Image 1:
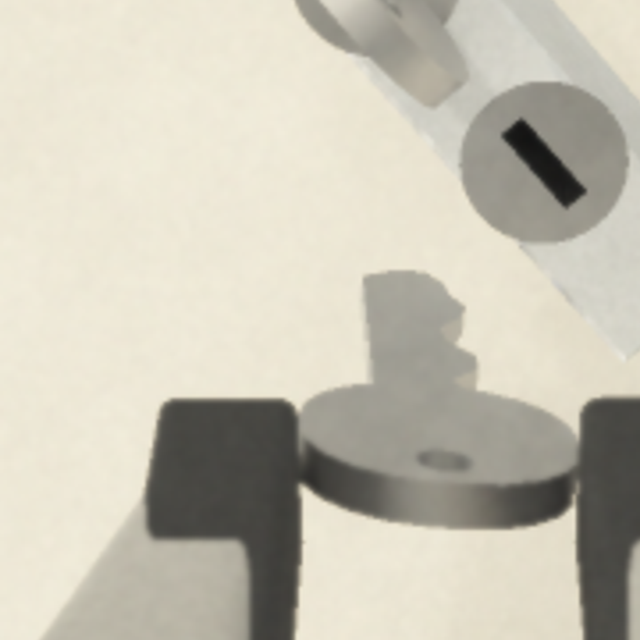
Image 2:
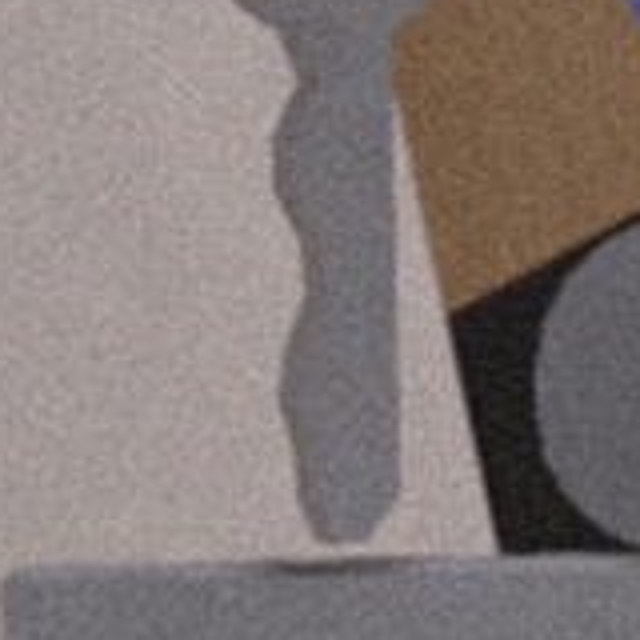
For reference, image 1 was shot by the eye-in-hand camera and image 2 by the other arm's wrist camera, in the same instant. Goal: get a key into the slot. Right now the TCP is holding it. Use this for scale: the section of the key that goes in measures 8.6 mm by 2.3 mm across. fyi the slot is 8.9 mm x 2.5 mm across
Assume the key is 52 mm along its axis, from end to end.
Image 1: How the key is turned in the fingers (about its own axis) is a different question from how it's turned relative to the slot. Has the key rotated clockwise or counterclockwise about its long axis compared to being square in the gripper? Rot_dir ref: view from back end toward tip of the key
clockwise
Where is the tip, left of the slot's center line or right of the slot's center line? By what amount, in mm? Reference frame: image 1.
left, 12 mm
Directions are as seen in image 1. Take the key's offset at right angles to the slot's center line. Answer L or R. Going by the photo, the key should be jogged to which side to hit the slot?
R
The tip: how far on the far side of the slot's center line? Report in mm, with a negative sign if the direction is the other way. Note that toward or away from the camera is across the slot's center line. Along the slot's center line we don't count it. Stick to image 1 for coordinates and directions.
10
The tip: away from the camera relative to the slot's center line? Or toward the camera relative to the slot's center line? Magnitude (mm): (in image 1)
away, 10 mm
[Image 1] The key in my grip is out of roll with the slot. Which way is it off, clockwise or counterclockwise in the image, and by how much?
Counterclockwise, by 43°.
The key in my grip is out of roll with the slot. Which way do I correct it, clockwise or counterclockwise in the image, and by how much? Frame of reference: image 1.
Clockwise, by 43°.
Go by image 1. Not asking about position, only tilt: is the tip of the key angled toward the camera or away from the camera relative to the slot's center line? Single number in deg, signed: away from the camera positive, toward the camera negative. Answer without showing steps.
3
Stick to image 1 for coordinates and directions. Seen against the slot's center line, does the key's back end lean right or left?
right
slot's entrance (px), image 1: [544, 163]
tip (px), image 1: [409, 283]
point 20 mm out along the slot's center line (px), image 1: [555, 235]
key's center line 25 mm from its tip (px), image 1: [424, 374]
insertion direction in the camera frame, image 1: [0.00, -0.35, 0.94]
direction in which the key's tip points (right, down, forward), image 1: [-0.06, -0.30, 0.95]
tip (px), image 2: [341, 543]
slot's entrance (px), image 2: [337, 560]
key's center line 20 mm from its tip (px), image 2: [333, 232]
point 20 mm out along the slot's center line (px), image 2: [329, 219]
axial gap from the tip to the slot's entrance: 1 mm
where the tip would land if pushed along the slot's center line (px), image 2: [341, 554]
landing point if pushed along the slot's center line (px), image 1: [409, 280]
